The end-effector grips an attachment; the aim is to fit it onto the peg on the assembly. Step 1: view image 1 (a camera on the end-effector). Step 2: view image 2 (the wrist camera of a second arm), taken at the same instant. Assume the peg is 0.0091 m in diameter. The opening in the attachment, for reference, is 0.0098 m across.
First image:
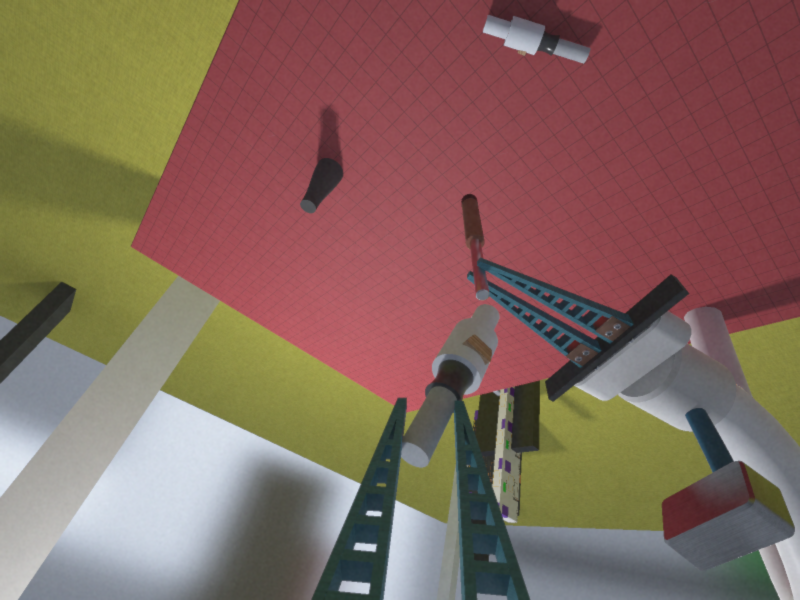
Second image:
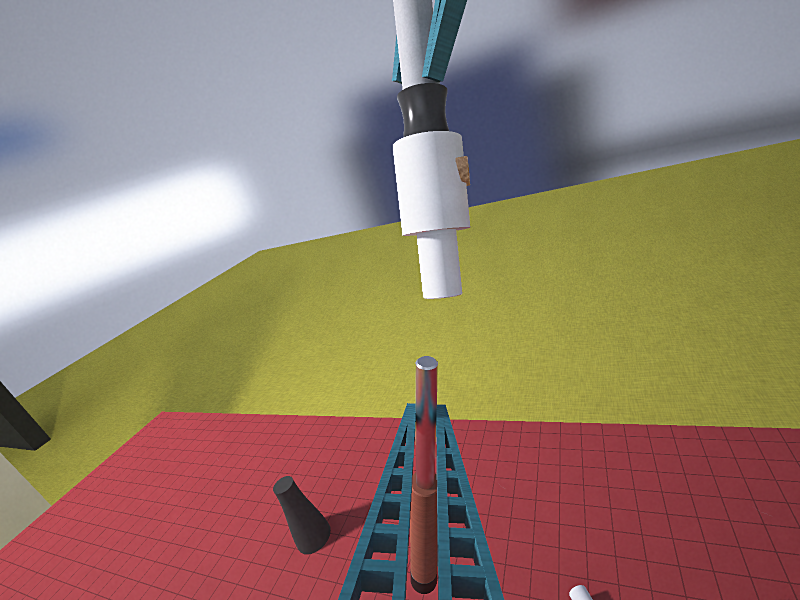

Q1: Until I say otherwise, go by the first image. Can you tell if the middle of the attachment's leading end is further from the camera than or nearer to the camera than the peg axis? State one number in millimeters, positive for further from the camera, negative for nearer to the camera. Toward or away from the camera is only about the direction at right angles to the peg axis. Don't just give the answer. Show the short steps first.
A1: The first image: leading end at (487, 314), peg at (482, 295)
The second image: leading end at (442, 296), peg at (426, 361)
Let g be the gap along the axis, d the offset away from the first image's camera, and s the offset to the right in the first image
s ≈ 1.2 mm
In the first image it looks 11.5 mm out along the axis: 0.6 g + 0.8 d = 11.5
In the second image it looks 24.5 mm out along the axis: 0.81 g - 0.39 d - 0.44 s = 24.5
Solving: g = 27.8 mm, d = -6.5 mm
Answer: -6.5
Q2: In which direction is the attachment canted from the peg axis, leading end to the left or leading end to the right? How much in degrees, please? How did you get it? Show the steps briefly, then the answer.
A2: Leading end at (487, 314)
50 mm back along its center line: (459, 366)
If it were straight, that would be at (497, 378)
The difference has a component of 35.1 px to the left
At about 2.03 px/mm, that's 35.1 / 2.03 = 17.3 mm
Its back end leans asin(17.3 / 50) = 20° that way, so its leading end points to the right
Answer: Right, 20°
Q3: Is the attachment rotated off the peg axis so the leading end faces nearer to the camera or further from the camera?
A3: Further
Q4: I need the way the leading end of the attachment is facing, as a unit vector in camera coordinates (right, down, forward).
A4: [0.43, -0.49, 0.76]
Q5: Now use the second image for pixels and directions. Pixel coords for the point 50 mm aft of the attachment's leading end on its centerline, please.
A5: (428, 160)
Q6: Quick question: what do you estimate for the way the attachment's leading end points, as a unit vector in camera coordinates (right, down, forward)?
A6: [0.11, 0.99, 0.10]
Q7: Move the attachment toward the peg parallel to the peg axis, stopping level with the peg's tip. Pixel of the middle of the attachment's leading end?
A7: (440, 356)
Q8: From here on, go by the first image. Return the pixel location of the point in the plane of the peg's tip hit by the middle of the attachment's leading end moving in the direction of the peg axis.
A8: (483, 287)
